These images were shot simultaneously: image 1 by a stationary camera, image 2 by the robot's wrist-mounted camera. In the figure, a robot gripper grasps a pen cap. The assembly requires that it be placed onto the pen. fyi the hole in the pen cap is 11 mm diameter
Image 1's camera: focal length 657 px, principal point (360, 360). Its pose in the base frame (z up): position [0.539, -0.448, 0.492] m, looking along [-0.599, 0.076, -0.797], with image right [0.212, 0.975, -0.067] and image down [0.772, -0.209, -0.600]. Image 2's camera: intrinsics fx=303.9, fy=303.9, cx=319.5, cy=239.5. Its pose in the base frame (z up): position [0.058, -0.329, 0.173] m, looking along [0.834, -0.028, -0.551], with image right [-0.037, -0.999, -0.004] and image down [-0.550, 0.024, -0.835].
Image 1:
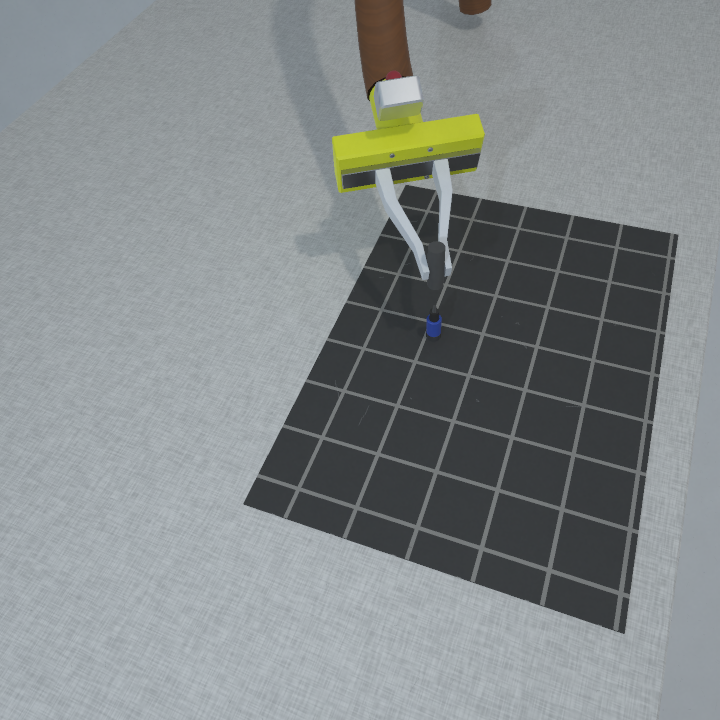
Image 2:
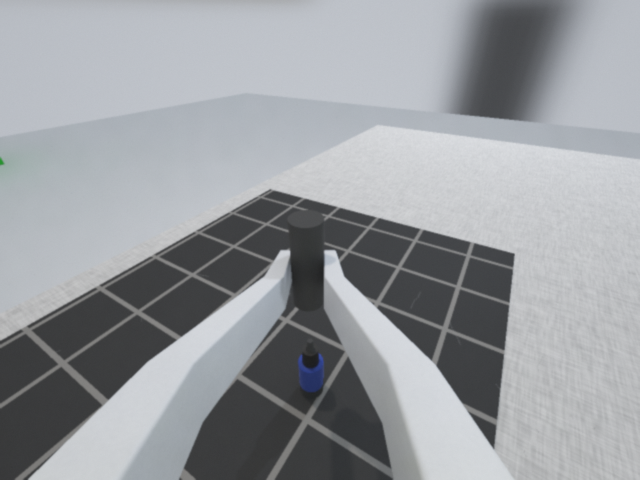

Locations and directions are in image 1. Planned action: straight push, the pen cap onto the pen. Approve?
Yes. It's lined up and straight, so slide it straight on.
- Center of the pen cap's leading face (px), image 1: (435, 284)
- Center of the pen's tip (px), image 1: (434, 306)
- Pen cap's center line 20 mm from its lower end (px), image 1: (435, 267)
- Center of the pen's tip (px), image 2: (310, 340)
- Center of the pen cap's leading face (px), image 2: (308, 300)
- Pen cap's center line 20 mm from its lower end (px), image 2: (307, 266)
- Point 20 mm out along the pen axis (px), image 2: (309, 313)
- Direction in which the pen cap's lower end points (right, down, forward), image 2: [0.00, 0.83, 0.55]
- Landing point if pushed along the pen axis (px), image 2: (310, 340)
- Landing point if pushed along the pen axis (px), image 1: (434, 306)
